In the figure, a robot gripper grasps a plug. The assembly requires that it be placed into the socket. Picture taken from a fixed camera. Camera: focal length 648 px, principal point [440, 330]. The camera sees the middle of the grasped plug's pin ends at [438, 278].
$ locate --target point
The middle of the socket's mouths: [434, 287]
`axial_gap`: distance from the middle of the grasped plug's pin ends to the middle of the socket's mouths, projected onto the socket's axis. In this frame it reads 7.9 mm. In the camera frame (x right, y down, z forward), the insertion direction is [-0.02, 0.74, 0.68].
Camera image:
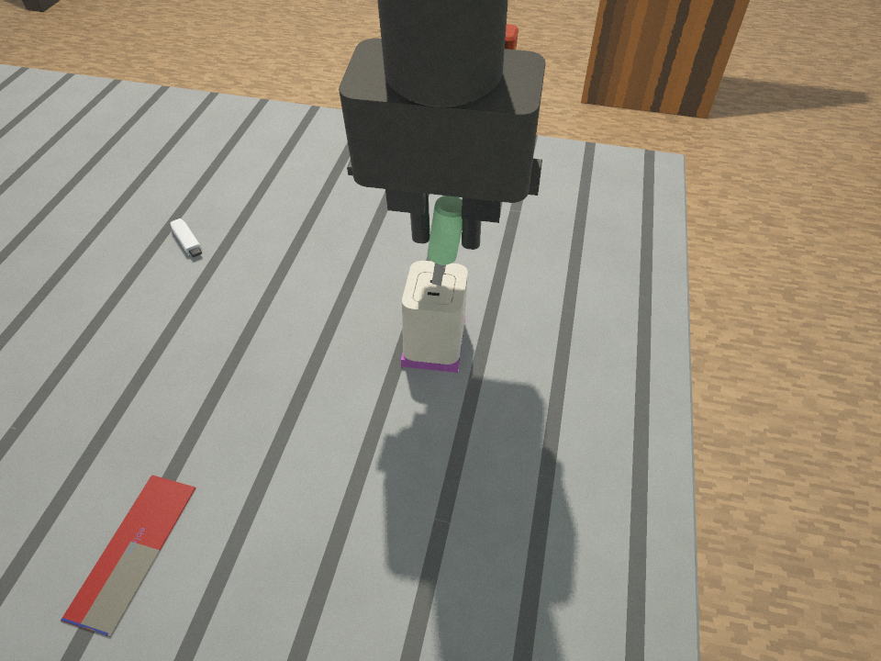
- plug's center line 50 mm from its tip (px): [449, 213]
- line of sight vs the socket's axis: 51°
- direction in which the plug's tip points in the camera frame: [-0.14, 0.72, 0.68]
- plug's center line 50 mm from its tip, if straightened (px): [439, 212]
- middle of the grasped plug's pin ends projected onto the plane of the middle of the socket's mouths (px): [437, 288]
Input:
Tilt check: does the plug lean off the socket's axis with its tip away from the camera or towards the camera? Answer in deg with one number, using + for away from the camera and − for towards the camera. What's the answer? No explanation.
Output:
1
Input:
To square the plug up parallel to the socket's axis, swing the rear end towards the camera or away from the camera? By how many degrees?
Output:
away, 1°
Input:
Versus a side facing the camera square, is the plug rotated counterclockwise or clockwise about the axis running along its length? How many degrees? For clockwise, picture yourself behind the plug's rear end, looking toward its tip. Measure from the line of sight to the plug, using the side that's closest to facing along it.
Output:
clockwise, 4°
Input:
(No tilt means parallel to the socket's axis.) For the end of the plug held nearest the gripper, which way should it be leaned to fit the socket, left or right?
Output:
left
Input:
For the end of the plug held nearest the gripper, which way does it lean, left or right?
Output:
right
